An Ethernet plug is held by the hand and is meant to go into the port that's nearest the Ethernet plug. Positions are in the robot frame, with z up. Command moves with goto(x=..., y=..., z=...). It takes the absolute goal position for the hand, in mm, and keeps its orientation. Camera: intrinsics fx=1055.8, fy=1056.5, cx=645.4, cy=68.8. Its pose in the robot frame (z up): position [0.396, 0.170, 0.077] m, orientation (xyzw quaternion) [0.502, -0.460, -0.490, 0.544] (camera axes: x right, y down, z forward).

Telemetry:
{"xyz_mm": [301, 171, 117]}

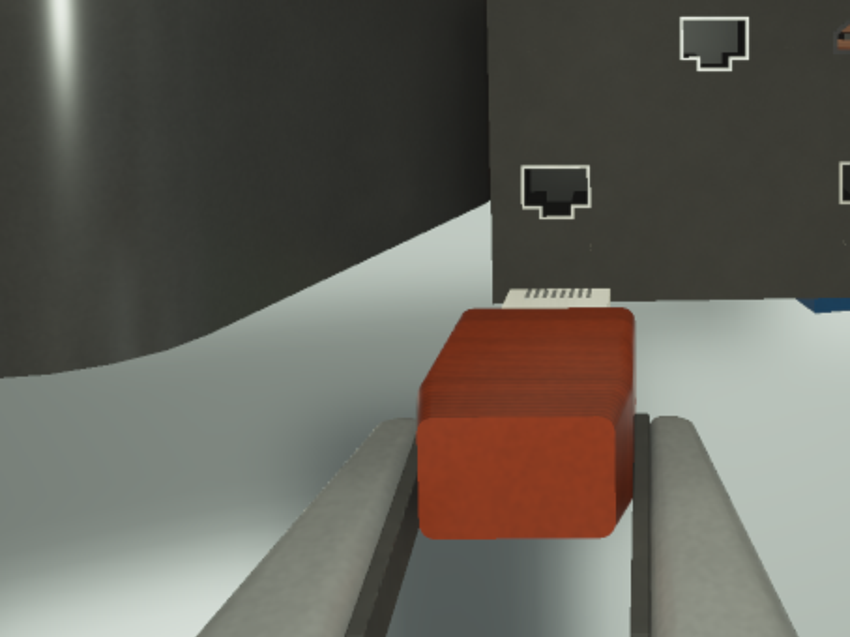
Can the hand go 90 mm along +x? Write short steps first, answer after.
Now at [301, 171, 117]
Move by [90, 0, 0]
x: 301 + 90 = 391
y: 171 + 0 = 171
z: 117 + 0 = 117
=> goto(x=391, y=171, z=117)
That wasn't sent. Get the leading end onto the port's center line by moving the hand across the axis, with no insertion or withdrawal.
goto(x=301, y=176, z=117)
